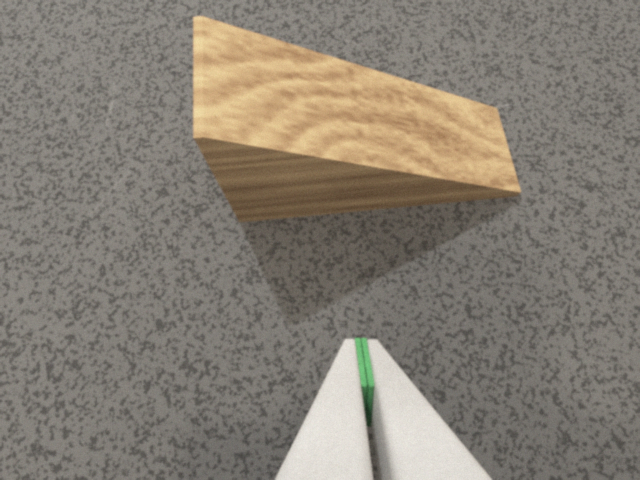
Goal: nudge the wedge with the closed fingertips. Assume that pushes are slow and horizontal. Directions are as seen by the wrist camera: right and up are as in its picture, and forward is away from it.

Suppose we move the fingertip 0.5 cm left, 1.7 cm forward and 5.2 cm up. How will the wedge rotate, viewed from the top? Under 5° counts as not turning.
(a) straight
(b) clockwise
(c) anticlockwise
a

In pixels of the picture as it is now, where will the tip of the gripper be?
(338, 162)
